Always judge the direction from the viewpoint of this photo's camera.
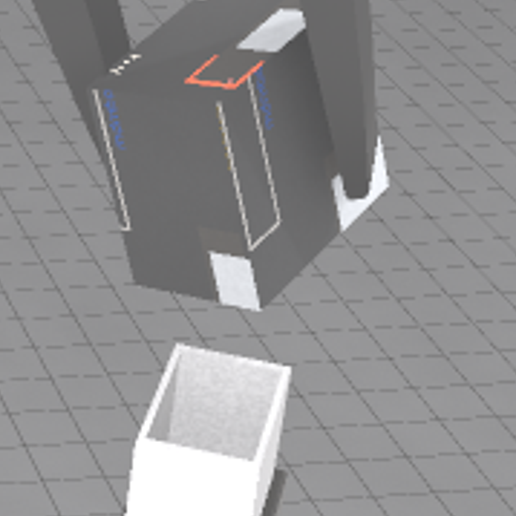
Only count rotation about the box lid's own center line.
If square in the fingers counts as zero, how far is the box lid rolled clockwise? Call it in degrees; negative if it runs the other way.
23.8
